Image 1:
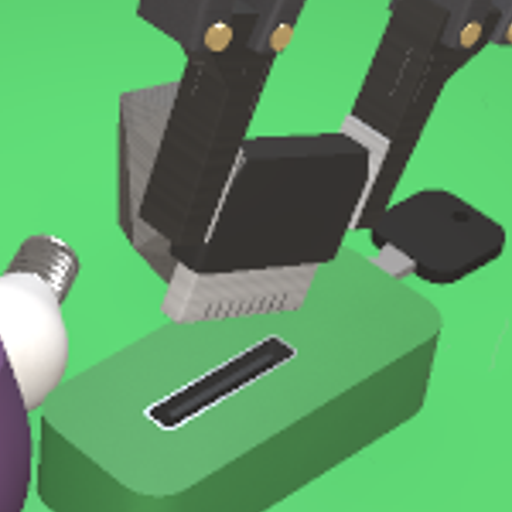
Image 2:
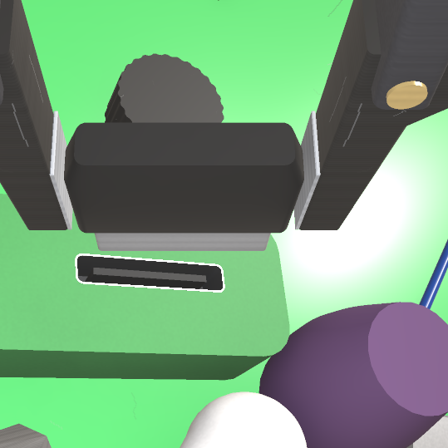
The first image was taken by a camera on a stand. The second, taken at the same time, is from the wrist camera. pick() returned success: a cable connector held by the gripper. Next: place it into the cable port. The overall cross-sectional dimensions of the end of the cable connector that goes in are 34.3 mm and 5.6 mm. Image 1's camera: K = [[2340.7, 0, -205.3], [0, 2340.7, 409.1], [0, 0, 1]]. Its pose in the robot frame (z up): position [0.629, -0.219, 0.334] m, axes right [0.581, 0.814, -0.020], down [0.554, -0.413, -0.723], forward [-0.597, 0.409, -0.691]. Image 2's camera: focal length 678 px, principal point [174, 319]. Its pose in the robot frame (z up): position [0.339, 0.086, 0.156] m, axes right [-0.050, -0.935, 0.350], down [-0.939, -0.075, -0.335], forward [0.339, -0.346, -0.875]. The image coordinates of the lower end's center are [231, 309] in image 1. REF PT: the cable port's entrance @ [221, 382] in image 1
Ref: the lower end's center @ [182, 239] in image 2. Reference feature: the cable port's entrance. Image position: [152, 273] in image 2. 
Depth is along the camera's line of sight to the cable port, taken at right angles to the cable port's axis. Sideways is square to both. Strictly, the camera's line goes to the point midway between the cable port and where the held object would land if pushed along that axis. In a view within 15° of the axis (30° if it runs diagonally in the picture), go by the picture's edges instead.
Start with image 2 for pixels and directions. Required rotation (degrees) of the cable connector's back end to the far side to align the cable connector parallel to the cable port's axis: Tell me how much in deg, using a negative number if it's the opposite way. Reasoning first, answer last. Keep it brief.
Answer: Lower end at [182, 239]
30 mm back along its center line: [184, 160]
If it were straight, that would be at [247, 160]
The difference has a component of 32.9 px to the near side
At about 4.69 px/mm, that's 32.9 / 4.69 = 7.0 mm
Its back end leans asin(7.0 / 30) = 13° that way, so its lower end points to the far side
=> +13
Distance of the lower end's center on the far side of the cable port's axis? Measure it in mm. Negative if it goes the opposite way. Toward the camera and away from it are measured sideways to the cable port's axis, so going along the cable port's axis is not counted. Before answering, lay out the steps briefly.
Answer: Image 2: lower end at [182, 239], cable port at [152, 273]
Image 1: lower end at [231, 309], cable port at [221, 382]
Let g be the gap along the axis, d the offset away from image 2's camera, and s the offset to the right in image 2
s ≈ 0.2 mm
In image 2 it looks 9.3 mm out along the axis: 0.51 g + 0.86 d = 9.3
In image 1 it looks 13.9 mm out along the axis: 0.74 g - 0.66 d - 0.13 s = 13.9
Solving: g = 18.6 mm, d = -0.2 mm
=> -0.2
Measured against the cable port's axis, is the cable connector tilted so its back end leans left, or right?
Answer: Left
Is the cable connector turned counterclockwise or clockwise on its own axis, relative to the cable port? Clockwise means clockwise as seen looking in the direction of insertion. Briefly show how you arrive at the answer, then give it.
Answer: Across its lower end, its midline runs from [98, 239] to [265, 239]
Matched to the cable port, that would run from [98, 245] to [265, 233]
So it's rolled about 5° clockwise
=> Clockwise
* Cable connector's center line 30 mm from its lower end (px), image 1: [287, 169]
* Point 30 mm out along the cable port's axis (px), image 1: [239, 264]
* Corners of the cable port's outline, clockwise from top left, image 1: [144, 412], [273, 336], [297, 353], [168, 430]
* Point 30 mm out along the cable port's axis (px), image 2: [203, 211]
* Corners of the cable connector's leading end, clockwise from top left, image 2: [99, 226], [265, 226], [266, 251], [98, 251]
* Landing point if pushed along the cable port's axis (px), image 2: [152, 274]
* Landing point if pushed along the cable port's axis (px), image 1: [220, 381]
